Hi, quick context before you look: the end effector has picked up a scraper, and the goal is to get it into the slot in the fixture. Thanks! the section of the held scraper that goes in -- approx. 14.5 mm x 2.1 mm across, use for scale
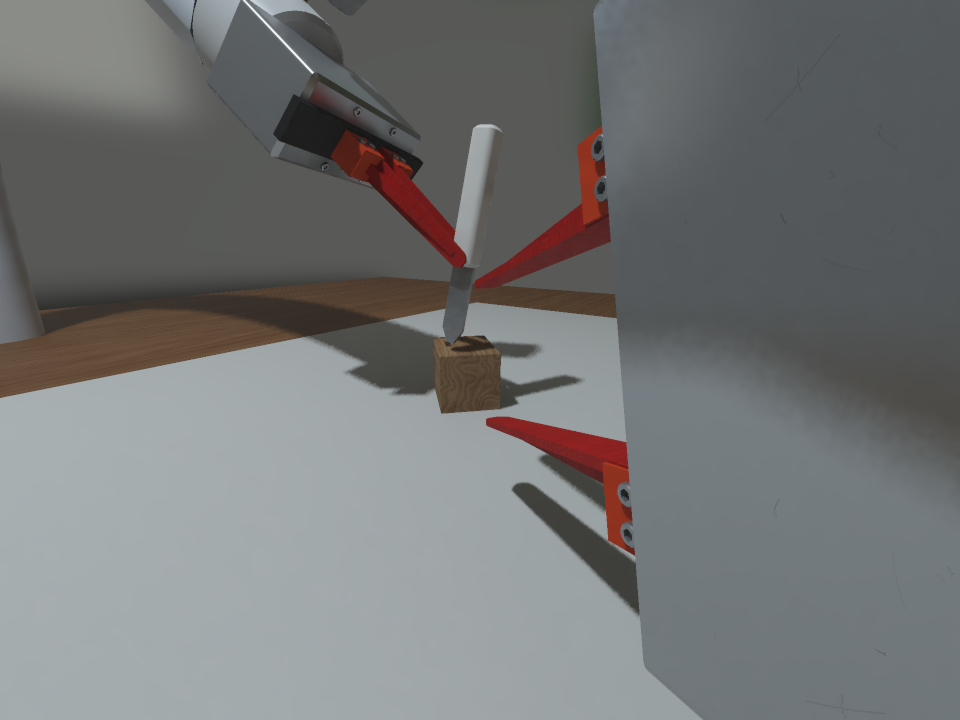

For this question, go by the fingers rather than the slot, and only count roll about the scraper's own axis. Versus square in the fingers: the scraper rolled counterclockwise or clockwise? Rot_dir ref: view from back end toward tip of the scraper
Clockwise
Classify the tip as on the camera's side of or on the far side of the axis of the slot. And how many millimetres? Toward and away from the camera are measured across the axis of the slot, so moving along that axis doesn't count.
Hard to tell from this view: somewhere between 30 mm to the camera's side and 18 mm to the camera's side. I'd look again from closer, or from another side.
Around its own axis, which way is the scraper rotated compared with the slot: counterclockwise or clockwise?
Counterclockwise
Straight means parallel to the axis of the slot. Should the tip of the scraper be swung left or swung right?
It should be swung right.
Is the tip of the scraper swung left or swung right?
It's swung left.
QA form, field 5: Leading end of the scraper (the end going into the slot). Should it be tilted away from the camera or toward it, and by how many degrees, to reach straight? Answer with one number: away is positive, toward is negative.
2°
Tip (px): [450, 342]
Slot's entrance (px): [448, 343]
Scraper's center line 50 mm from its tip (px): [465, 256]
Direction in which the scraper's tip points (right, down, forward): [-0.19, 0.96, 0.23]
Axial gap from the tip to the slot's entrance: 5 mm
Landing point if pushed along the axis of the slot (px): [450, 351]
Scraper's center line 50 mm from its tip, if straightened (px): [448, 254]
